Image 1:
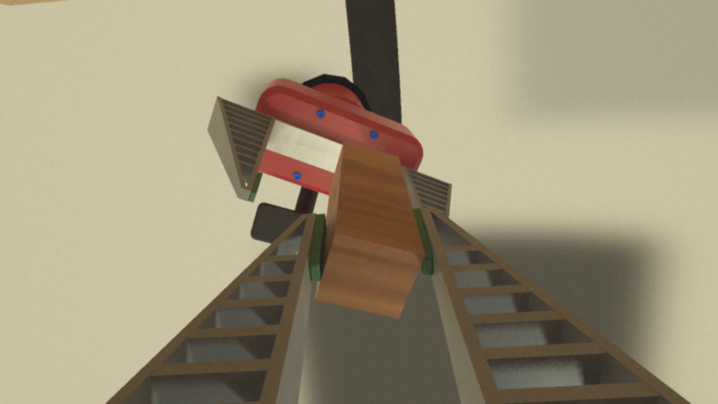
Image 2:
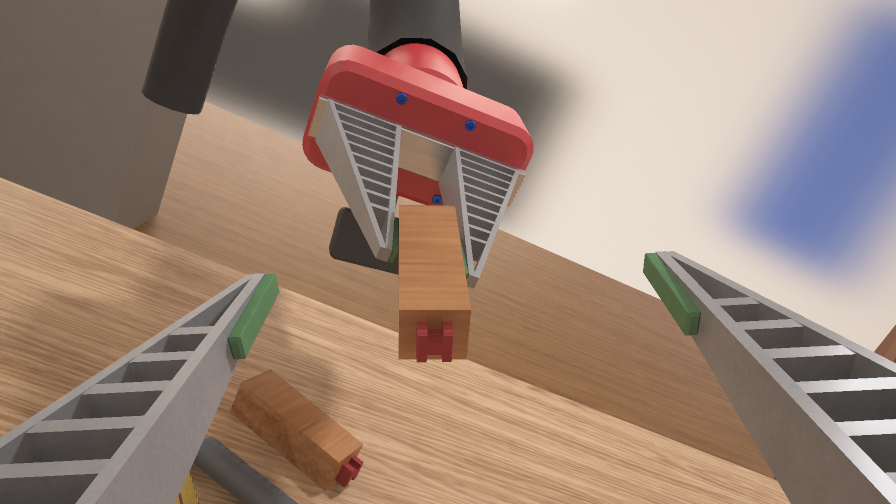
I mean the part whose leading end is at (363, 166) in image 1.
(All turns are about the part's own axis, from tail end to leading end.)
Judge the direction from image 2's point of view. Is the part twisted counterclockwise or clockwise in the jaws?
counterclockwise
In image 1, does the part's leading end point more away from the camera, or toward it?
away
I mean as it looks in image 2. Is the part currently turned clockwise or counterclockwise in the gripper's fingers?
counterclockwise
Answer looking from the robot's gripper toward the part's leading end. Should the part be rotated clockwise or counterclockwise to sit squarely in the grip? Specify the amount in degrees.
20 degrees counterclockwise
